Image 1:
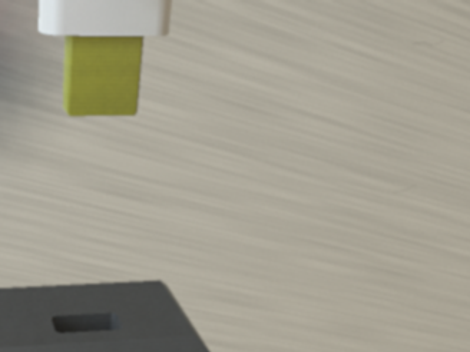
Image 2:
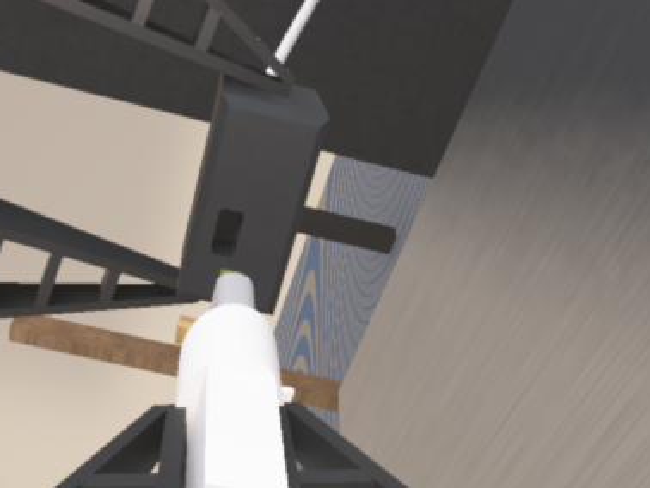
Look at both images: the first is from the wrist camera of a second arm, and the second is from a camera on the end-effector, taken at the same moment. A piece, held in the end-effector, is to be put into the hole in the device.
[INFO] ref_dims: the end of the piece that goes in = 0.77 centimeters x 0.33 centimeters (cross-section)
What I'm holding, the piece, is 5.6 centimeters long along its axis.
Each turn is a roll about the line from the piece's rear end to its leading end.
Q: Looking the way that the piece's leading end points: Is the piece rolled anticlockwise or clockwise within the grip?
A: clockwise
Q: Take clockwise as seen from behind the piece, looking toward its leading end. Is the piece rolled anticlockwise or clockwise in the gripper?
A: clockwise
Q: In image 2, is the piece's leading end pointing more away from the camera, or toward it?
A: away
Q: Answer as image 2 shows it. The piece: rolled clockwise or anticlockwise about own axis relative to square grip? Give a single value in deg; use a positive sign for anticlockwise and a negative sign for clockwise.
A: -13.9
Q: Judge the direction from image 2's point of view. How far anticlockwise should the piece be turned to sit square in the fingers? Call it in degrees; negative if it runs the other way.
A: 13.9
